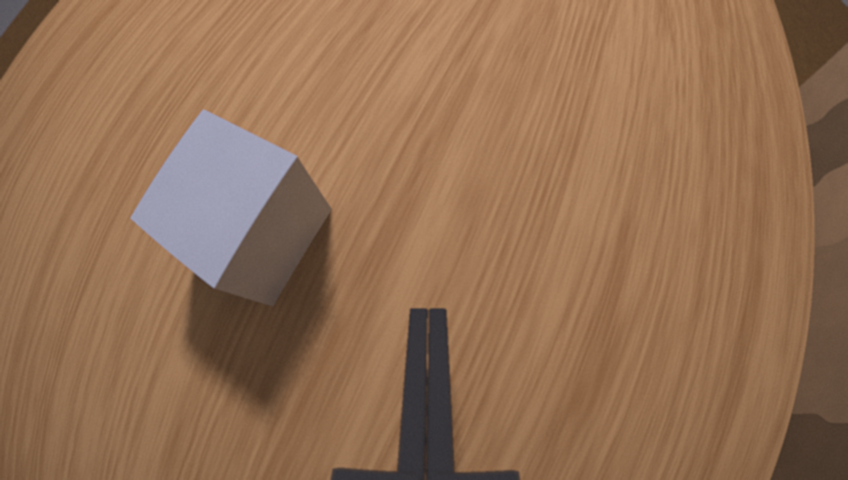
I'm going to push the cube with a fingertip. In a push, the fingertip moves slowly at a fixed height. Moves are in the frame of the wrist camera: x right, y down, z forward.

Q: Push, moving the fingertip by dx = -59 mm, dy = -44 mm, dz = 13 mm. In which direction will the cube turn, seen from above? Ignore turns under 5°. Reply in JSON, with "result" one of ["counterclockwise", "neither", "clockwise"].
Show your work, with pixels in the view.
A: The push goes from [427, 326] to [255, 183].
In the view, it goes mostly left.
The center of mass is at [235, 212].
The push's line passes above the center of mass.
Pushing left, above the center of mass, turns it counterclockwise.
Answer: {"result": "counterclockwise"}
